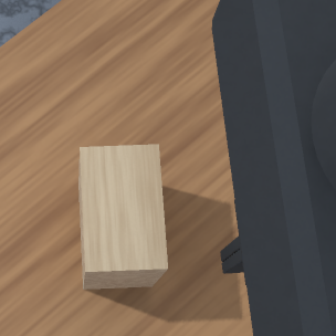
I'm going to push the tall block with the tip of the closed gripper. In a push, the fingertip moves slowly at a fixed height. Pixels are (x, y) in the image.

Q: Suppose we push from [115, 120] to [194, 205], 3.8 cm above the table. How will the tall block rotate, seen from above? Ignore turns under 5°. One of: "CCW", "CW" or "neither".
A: CW
